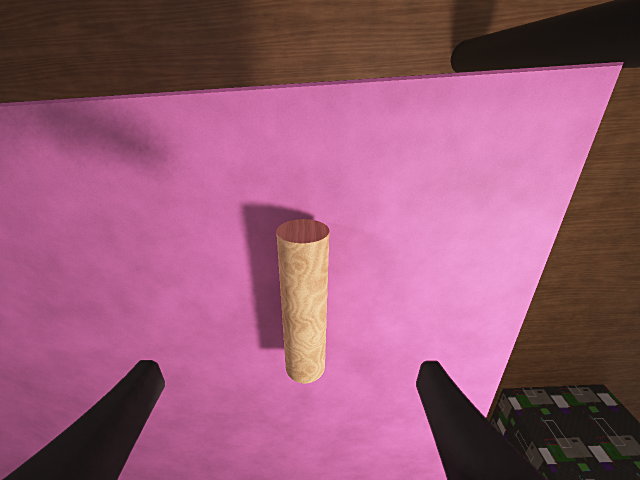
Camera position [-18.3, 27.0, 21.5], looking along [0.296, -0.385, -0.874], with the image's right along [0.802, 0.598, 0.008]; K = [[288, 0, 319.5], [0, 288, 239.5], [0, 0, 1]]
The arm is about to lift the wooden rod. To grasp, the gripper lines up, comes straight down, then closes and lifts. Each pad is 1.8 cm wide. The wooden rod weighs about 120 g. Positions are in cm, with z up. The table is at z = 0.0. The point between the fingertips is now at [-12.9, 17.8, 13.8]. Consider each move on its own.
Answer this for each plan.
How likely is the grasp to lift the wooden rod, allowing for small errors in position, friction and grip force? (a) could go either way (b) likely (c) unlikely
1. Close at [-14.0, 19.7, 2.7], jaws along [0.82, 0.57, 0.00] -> c
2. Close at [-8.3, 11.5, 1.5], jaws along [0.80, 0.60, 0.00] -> b
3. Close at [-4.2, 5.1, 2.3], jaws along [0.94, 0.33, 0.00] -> c
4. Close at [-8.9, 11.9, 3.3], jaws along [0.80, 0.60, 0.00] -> a
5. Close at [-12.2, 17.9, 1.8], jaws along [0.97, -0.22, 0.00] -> c
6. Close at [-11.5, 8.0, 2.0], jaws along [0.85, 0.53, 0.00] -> c
